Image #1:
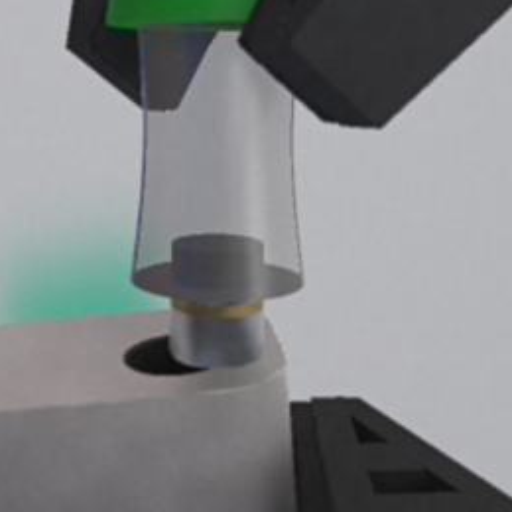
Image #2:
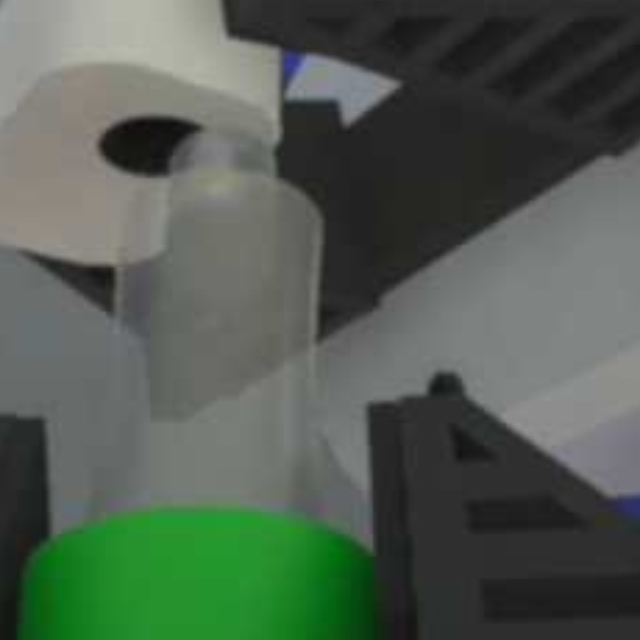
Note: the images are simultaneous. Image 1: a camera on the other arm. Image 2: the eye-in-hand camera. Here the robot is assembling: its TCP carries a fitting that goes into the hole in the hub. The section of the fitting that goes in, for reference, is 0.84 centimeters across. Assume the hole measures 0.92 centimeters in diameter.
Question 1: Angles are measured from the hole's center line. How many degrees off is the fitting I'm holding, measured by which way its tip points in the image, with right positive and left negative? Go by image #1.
-4°

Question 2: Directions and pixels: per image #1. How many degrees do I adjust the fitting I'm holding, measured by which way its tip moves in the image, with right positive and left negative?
4°

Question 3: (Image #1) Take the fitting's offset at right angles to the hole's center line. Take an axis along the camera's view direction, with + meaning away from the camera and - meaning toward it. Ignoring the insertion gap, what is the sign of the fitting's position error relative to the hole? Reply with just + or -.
-

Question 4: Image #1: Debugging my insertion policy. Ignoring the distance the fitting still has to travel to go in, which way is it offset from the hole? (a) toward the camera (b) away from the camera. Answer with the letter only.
a

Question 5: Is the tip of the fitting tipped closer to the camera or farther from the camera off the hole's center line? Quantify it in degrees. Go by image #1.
closer, 3 degrees

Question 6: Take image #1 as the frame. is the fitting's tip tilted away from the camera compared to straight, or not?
no
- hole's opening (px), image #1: [176, 353]
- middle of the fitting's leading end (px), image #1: [216, 352]
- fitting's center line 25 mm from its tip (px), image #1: [218, 61]
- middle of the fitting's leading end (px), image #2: [223, 157]
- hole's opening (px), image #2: [158, 147]
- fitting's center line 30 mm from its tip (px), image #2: [201, 619]
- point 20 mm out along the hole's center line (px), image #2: [134, 425]
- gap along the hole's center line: 1.4 mm
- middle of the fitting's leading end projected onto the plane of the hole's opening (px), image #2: [224, 141]
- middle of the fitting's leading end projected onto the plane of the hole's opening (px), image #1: [217, 369]
